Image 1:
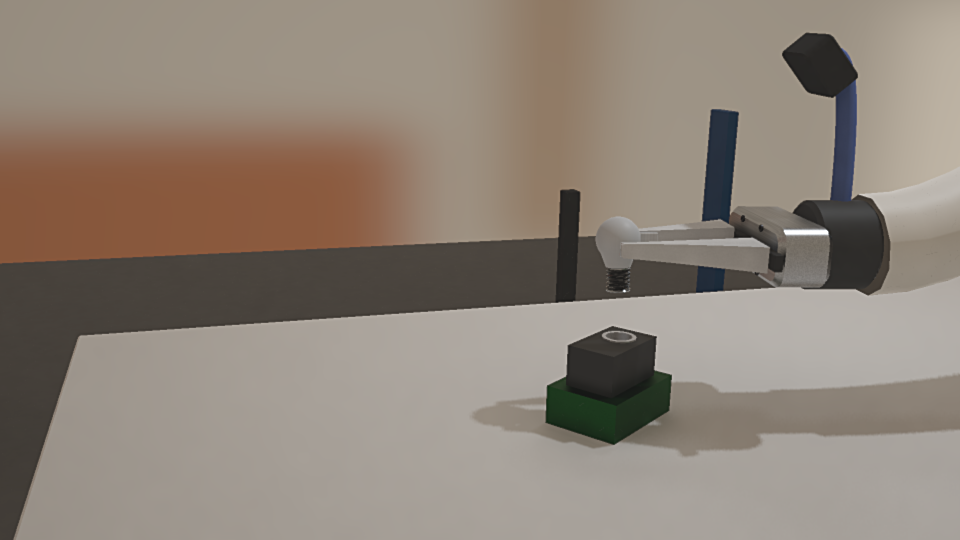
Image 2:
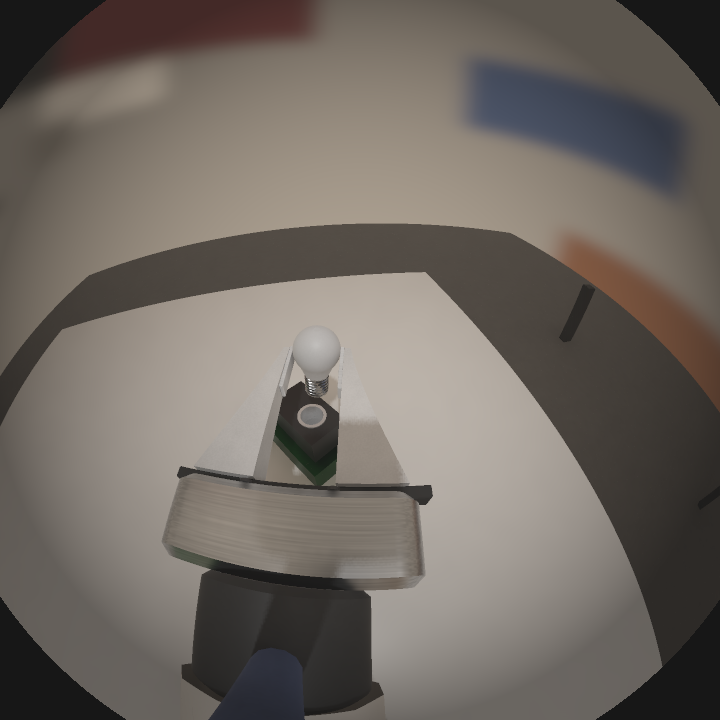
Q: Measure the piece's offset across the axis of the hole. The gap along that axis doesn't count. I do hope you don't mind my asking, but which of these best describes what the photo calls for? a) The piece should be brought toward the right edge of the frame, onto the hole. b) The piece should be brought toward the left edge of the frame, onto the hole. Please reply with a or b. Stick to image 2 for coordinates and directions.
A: b
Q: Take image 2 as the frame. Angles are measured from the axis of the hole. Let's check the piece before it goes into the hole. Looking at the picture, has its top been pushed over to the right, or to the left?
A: Right
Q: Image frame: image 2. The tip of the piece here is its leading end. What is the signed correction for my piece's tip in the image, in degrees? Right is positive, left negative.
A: 5°
